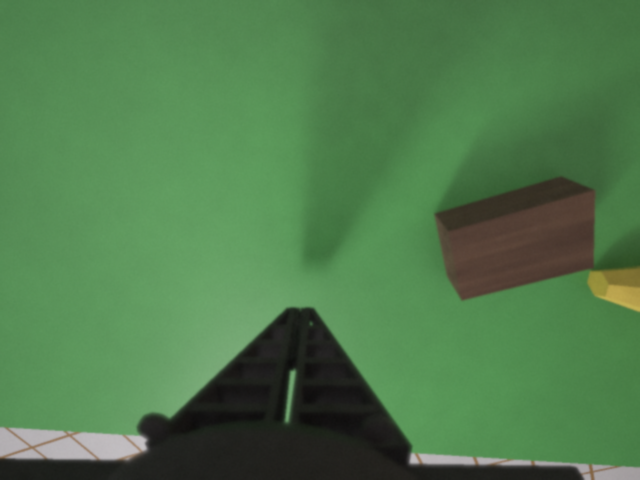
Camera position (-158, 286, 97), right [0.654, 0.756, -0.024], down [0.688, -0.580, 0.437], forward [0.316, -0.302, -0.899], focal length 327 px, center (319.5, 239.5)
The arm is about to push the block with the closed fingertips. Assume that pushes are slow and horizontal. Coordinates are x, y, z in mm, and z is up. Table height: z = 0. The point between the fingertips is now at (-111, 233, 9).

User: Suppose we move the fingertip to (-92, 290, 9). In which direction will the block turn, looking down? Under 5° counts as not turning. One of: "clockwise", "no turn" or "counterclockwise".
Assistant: no turn

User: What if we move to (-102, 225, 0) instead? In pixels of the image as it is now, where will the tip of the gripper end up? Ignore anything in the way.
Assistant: (302, 324)

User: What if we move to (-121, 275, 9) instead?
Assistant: (383, 214)

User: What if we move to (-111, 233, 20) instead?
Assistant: (297, 334)

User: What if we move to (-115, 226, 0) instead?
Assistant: (279, 301)
